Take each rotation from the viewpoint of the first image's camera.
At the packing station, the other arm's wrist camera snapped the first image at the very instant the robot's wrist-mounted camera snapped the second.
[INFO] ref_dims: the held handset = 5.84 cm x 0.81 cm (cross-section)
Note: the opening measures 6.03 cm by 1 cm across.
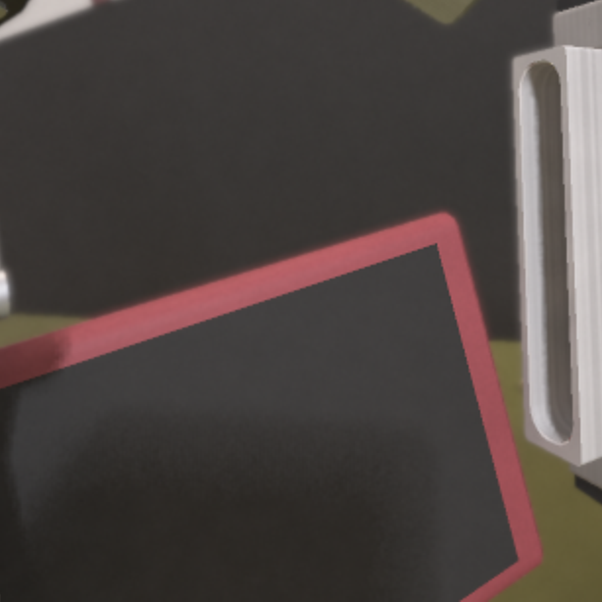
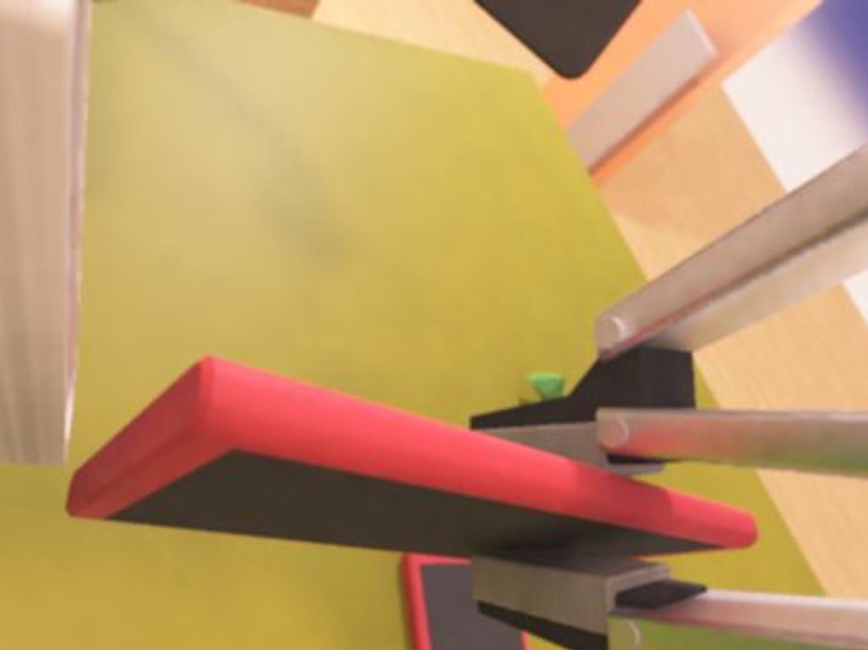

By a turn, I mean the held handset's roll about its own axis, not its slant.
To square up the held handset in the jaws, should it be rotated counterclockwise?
yes
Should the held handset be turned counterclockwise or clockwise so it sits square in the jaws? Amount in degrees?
counterclockwise, 12°
